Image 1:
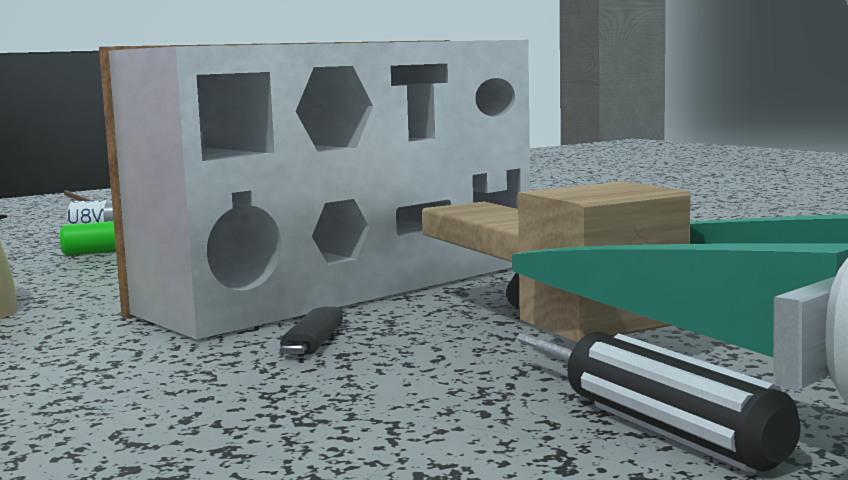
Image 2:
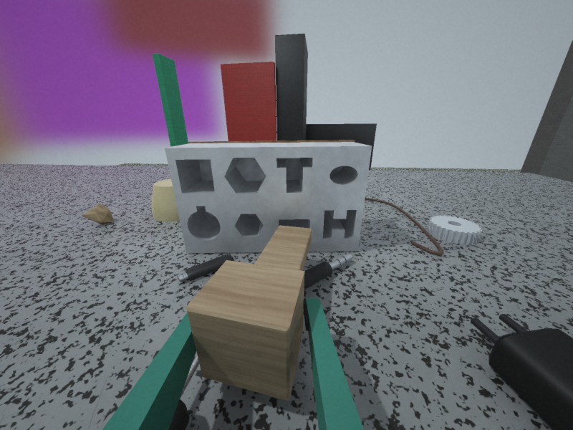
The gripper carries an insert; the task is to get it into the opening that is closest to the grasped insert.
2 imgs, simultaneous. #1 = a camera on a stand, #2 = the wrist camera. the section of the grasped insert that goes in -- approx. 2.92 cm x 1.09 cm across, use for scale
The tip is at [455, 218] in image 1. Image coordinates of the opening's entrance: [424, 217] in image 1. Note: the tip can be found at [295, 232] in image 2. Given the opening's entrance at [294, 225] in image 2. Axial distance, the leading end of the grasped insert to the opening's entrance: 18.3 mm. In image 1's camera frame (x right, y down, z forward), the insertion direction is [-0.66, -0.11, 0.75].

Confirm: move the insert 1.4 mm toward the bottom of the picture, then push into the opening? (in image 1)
Not yet. Swing the insert's rear end 3° toward the top of the picture and 14° away from the viewer, pivoting on its tip. Then make that move, and guide it straight in.
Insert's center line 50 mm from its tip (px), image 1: [524, 236]
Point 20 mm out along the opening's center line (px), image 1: [458, 222]
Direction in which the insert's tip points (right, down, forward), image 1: [-0.45, -0.13, 0.88]
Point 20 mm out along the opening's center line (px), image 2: [295, 235]
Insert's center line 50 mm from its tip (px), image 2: [279, 266]
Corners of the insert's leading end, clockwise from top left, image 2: [278, 225], [312, 228], [311, 240], [278, 236]
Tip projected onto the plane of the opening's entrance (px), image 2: [294, 223]
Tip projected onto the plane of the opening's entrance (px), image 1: [424, 213]

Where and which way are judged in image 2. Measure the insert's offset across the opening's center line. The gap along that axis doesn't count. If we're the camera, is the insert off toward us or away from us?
toward us

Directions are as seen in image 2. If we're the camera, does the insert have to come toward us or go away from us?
away from us

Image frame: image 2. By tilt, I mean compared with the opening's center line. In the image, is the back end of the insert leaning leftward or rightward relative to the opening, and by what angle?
Leftward, 14°

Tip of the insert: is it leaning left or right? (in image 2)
Right.
